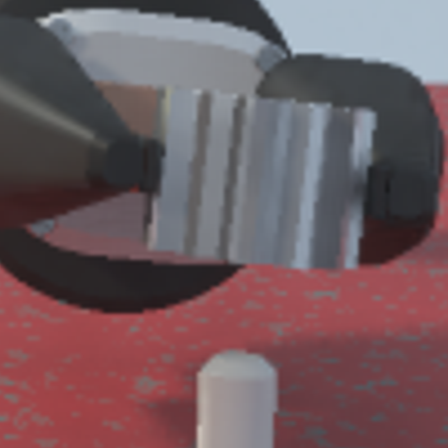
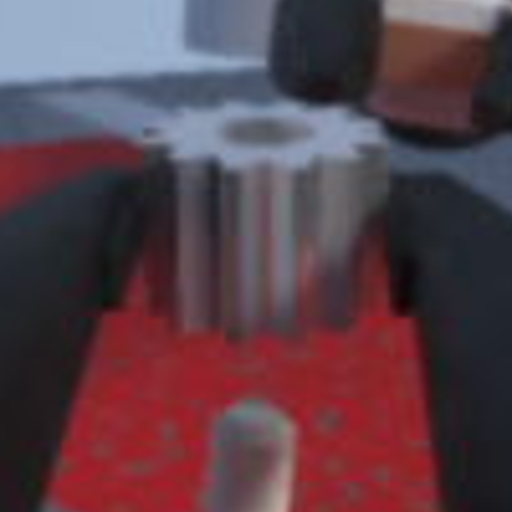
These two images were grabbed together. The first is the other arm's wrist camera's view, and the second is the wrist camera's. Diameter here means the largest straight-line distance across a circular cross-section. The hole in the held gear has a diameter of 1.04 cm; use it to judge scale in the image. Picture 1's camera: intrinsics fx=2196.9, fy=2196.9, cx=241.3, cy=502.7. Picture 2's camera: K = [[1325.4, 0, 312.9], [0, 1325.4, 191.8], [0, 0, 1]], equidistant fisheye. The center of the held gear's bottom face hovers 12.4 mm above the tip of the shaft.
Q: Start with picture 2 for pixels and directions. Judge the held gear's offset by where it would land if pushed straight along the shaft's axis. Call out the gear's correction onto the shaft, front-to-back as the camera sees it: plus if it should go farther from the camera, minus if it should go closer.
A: -2.3 mm
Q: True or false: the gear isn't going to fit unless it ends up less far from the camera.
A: True
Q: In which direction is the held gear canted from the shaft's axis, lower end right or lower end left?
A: Right
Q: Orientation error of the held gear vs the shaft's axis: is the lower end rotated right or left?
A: Right
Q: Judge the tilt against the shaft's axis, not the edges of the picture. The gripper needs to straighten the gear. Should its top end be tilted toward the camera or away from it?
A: away
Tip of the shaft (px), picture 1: (239, 356)
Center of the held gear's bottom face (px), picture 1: (248, 256)
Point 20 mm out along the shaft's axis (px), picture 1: (246, 188)
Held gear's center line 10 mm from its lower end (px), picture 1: (258, 170)
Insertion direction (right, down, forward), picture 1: [-0.05, 0.96, 0.26]
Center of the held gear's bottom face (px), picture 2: (262, 297)
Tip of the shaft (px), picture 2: (254, 413)
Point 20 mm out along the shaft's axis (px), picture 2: (270, 235)
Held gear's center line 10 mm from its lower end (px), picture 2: (263, 208)
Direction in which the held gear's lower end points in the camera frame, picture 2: [-0.01, 0.95, 0.32]
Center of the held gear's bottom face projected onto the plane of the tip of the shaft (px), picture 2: (253, 404)
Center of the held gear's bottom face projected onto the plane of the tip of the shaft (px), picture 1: (243, 360)
